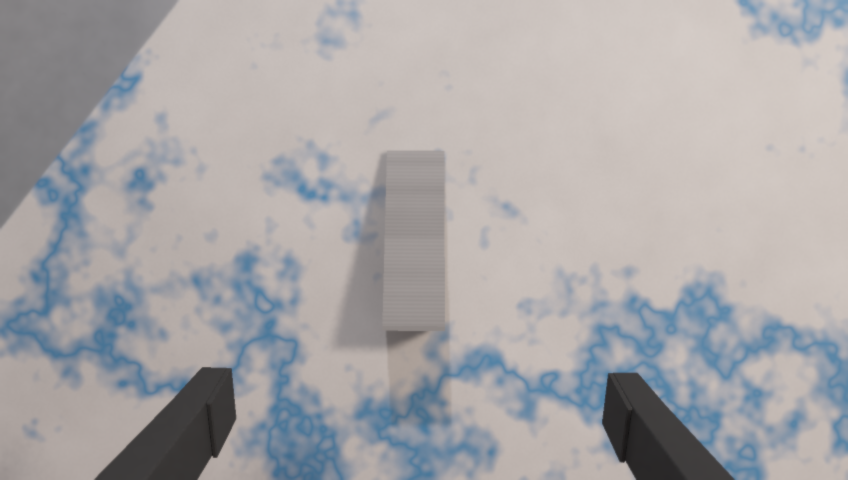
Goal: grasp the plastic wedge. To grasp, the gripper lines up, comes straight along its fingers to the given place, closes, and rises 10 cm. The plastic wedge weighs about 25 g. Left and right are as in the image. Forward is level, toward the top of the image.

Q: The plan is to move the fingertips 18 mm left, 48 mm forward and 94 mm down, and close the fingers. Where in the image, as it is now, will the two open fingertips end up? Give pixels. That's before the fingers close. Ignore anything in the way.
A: [260, 235] and [500, 239]

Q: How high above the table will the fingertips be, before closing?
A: 10 mm

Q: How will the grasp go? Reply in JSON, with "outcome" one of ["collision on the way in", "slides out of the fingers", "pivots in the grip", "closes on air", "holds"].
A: {"outcome": "holds"}
